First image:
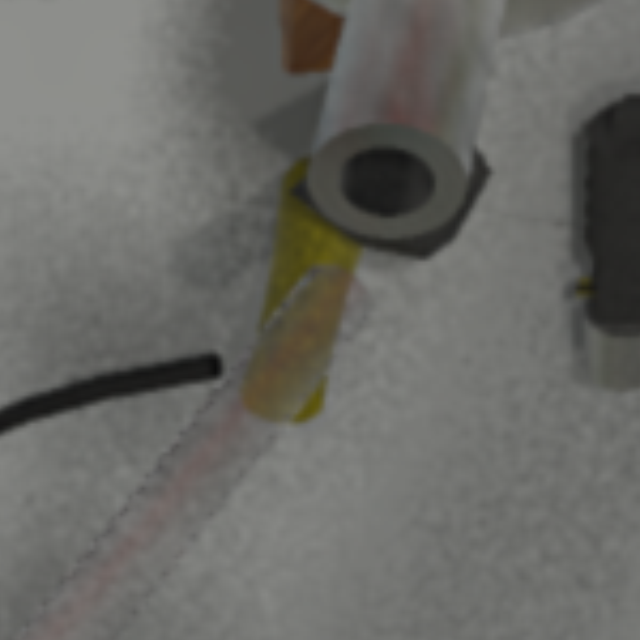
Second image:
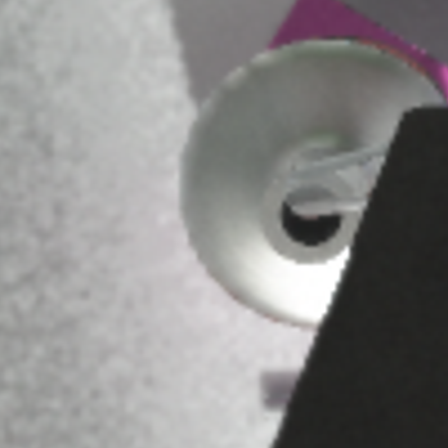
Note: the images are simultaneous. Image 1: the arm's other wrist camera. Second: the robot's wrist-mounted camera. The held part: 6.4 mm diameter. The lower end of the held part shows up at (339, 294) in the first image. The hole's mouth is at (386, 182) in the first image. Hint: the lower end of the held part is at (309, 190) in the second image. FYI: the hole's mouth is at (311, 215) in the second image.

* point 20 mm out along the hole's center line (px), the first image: (340, 381)
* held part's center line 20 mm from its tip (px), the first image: (201, 469)
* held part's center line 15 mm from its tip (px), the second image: (347, 182)
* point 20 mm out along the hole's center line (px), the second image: (300, 235)
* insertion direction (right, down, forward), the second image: [-0.10, -0.04, 0.99]
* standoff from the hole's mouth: 0.009 m
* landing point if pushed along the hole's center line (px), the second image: (313, 183)
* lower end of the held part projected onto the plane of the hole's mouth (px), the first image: (359, 211)
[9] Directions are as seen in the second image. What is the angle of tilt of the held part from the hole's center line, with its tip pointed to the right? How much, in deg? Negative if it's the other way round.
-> -20
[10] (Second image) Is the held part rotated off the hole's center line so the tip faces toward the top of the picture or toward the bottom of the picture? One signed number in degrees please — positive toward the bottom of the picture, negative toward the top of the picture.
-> 9
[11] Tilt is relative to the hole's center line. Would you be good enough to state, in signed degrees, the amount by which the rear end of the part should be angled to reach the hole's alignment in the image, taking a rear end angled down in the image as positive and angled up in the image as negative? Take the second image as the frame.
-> +9°
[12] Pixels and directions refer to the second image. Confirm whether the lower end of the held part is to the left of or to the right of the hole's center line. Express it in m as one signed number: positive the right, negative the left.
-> 0.000
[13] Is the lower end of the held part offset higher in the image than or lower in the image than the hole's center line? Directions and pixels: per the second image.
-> higher
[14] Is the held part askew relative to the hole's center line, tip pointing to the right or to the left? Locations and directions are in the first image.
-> right
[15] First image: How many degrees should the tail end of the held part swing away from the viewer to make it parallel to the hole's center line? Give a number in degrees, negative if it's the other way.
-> -2
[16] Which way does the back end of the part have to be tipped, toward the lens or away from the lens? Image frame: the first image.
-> Toward the lens
